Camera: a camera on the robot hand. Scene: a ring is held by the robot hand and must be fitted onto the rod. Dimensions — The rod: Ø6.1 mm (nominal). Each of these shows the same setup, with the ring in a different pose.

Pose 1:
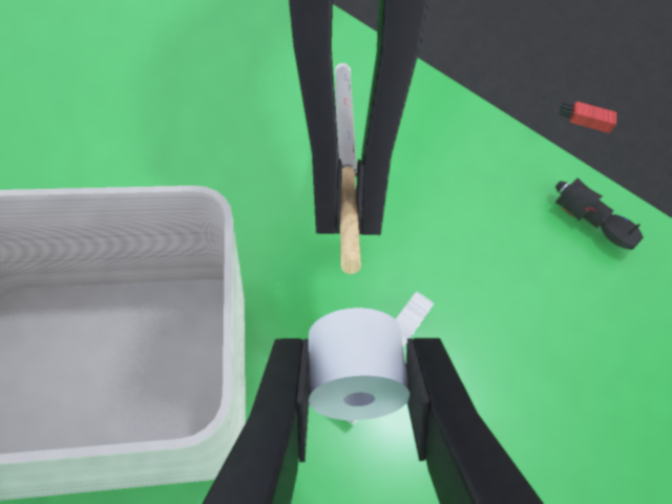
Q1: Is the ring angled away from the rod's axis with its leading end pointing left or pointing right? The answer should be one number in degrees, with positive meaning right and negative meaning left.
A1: -1
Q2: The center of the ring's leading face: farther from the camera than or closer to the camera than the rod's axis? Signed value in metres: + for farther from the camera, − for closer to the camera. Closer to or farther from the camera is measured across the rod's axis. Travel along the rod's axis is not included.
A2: -0.0030
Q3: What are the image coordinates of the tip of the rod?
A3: (351, 266)

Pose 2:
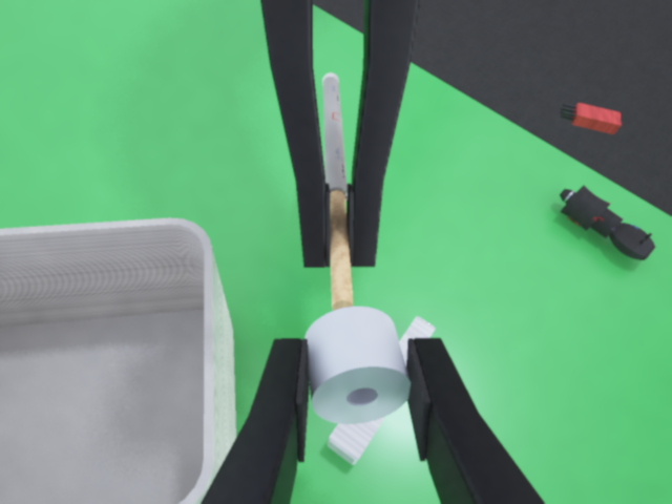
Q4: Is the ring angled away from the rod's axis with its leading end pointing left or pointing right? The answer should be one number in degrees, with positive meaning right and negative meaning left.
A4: -6
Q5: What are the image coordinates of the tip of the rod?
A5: (342, 307)

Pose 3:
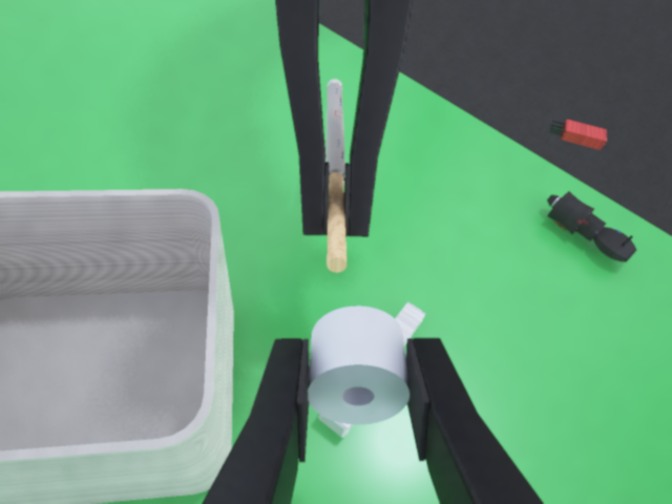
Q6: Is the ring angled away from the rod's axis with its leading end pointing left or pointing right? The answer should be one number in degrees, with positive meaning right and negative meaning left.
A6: +2
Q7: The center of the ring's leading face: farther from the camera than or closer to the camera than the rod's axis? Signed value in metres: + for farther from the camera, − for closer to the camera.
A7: +0.0022
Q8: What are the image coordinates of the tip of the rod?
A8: (336, 264)

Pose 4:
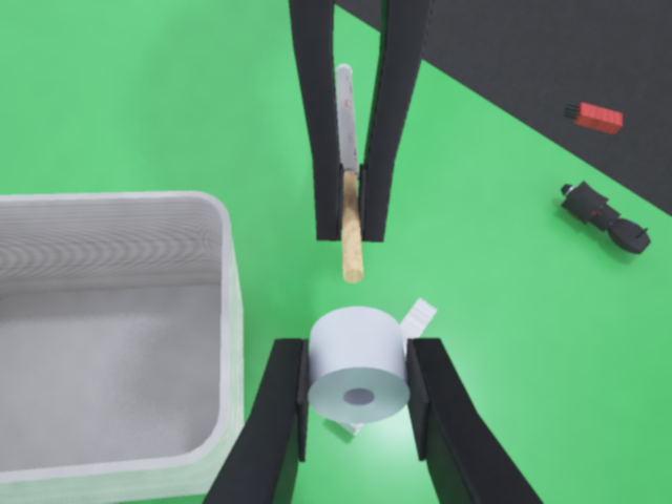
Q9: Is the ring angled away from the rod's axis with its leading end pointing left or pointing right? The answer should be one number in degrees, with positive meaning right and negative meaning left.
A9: 0
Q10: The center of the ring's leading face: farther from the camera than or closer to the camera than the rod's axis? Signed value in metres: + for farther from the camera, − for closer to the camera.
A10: 0.0000
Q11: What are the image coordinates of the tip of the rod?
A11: (353, 276)

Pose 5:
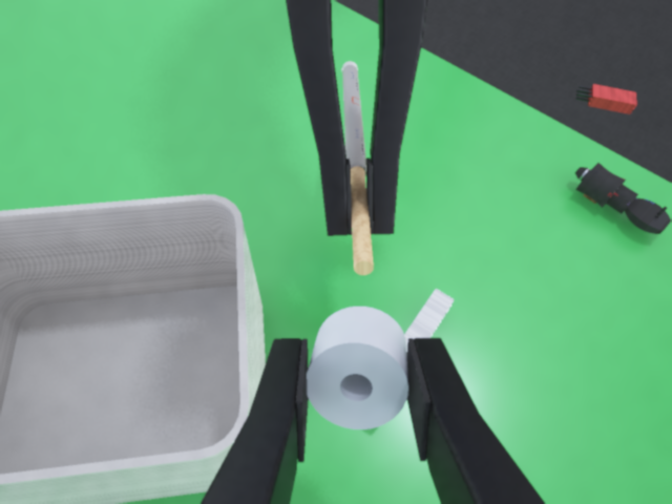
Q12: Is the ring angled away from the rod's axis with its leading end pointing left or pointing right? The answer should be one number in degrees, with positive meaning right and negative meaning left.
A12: +5
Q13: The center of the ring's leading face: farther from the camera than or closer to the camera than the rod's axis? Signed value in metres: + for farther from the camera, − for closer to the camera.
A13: +0.0029
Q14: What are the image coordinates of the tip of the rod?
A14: (363, 268)
